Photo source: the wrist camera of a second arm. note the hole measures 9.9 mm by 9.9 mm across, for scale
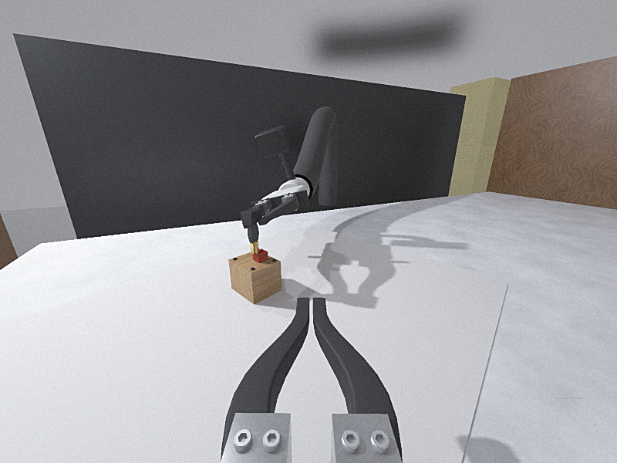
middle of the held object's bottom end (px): (254, 252)
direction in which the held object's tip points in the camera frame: [0.01, 0.95, 0.32]
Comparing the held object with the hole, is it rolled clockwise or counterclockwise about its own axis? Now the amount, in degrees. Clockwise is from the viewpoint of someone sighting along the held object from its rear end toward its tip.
Unclear from this view: somewhere between 8 degrees counterclockwise and 64 degrees counterclockwise. I'd look again from closer, or from another side.
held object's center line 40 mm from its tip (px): (252, 218)
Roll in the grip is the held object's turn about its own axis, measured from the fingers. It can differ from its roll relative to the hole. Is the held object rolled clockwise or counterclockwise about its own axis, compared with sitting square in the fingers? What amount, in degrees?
Can't tell exactly from this view: somewhere between 45 degrees clockwise and 11 degrees counterclockwise. A closer look or another angle would help.
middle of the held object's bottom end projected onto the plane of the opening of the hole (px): (254, 252)
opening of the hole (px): (260, 251)
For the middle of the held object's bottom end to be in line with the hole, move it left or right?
right
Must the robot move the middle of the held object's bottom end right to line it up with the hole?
yes
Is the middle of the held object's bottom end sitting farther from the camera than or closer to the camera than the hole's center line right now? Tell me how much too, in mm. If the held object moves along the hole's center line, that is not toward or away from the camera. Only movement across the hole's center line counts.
Can't tell exactly from this view: probably between 12.0 mm closer and 1.0 mm farther. A closer look or another angle would help.
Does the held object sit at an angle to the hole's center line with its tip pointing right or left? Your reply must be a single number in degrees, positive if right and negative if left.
0
